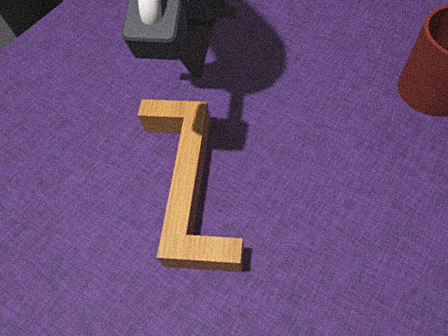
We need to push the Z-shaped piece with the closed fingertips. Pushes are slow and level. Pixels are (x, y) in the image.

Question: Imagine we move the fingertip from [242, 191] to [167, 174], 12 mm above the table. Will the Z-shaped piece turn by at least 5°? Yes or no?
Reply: No

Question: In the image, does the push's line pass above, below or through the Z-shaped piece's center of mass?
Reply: Through it

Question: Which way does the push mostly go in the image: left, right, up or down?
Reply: left
